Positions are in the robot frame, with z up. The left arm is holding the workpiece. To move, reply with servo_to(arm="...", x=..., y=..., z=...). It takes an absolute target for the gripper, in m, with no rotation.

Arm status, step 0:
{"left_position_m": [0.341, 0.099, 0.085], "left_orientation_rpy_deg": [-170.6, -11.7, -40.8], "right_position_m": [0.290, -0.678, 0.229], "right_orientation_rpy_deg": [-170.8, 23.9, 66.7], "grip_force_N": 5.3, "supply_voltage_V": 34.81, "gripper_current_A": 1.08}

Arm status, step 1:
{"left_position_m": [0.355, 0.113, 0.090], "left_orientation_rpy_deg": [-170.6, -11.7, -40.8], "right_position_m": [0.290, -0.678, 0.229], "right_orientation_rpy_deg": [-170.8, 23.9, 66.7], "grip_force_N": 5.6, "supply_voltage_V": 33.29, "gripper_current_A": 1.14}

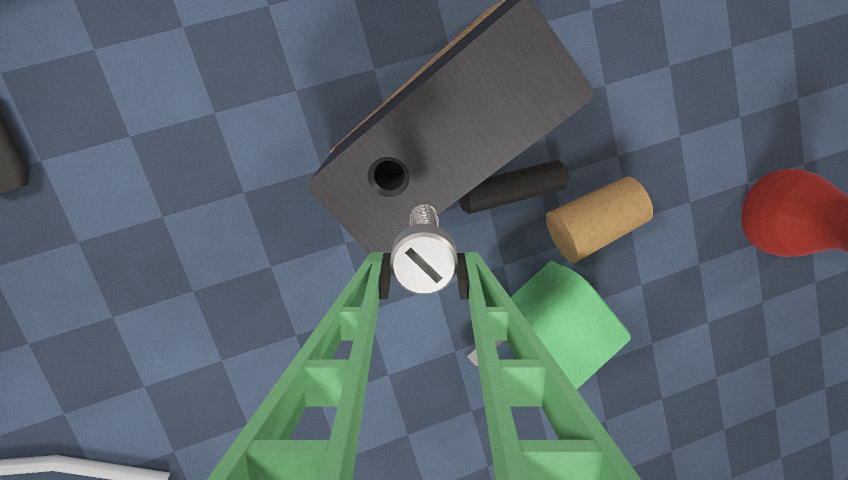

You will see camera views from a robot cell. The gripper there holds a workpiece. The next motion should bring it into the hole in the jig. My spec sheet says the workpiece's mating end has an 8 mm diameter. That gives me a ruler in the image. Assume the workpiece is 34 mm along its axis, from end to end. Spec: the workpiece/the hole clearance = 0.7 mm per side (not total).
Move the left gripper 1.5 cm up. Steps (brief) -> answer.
Now at [0.355, 0.113, 0.090]
Move by [0.000, 0.000, 0.015]
x: 0.355 + 0.000 = 0.355
y: 0.113 + 0.000 = 0.113
z: 0.090 + 0.015 = 0.105
So: servo_to(arm="left", x=0.355, y=0.113, z=0.105)
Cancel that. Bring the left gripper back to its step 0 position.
servo_to(arm="left", x=0.341, y=0.099, z=0.085)
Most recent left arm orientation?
[-170.6, -11.7, -40.8]
